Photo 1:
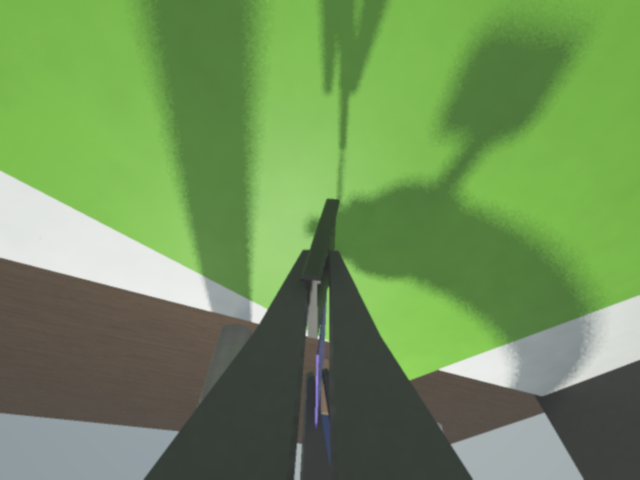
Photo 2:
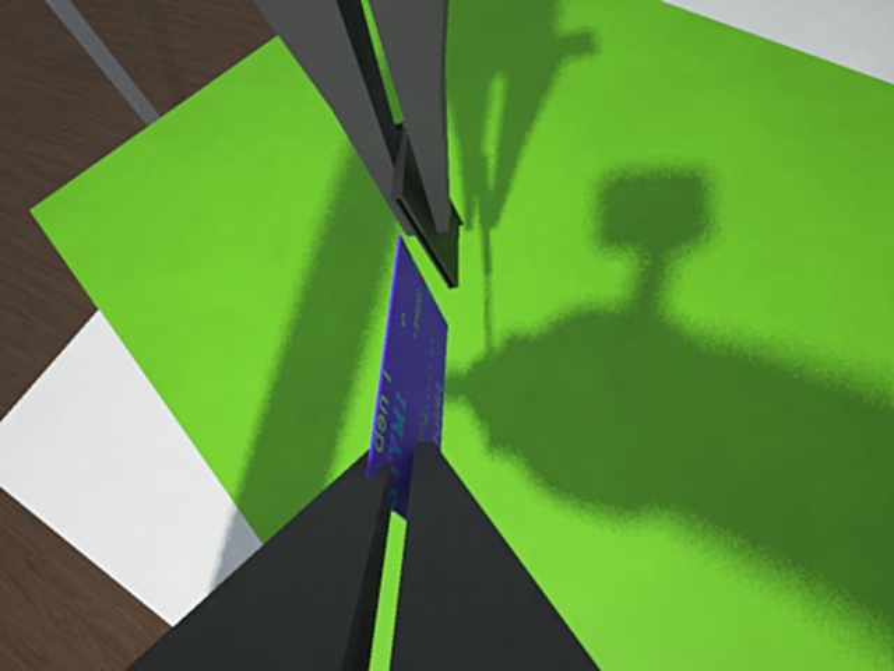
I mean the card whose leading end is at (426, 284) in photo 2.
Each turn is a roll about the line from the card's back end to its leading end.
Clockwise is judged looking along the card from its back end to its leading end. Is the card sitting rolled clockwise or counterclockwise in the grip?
Counterclockwise
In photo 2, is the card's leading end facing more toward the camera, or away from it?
Away
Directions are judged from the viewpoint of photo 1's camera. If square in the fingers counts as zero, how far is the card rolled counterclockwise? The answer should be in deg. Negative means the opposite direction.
-19
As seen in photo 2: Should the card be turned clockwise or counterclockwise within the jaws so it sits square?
Clockwise
